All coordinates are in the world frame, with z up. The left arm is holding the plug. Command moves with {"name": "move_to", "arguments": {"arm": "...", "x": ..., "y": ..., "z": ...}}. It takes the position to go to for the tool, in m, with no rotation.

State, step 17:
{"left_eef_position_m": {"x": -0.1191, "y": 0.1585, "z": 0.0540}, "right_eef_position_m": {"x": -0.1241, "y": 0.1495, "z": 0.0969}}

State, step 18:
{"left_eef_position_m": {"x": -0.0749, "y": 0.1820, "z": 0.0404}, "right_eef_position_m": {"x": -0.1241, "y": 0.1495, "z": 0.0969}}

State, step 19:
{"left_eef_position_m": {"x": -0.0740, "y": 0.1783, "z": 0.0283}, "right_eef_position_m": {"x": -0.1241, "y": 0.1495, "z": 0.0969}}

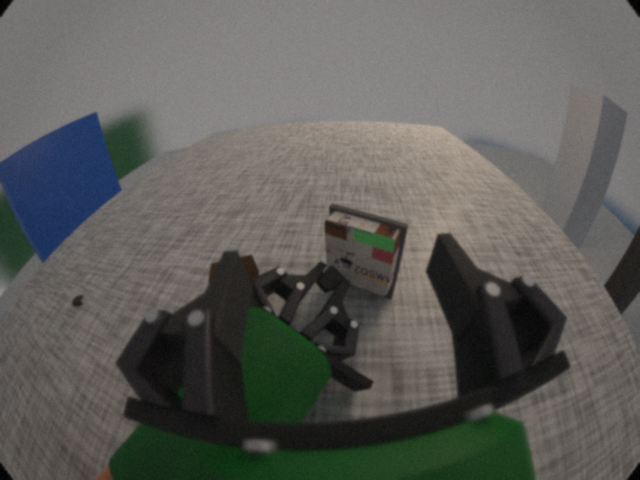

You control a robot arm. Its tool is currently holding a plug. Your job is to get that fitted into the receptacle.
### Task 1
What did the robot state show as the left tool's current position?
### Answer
{"x": -0.0740, "y": 0.1783, "z": 0.0283}
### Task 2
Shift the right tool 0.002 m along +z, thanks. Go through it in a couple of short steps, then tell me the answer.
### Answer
Now at {"x": -0.1241, "y": 0.1495, "z": 0.0969}
Move by {"x": 0.0000, "y": 0.0000, "z": 0.0020}
x: -0.1241 + 0.0000 = -0.1241
y: 0.1495 + 0.0000 = 0.1495
z: 0.0969 + 0.0020 = 0.0989
Answer: {"name": "move_to", "arguments": {"arm": "right", "x": -0.1241, "y": 0.1495, "z": 0.0989}}
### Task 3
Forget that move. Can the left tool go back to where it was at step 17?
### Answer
{"name": "move_to", "arguments": {"arm": "left", "x": -0.1191, "y": 0.1585, "z": 0.0540}}
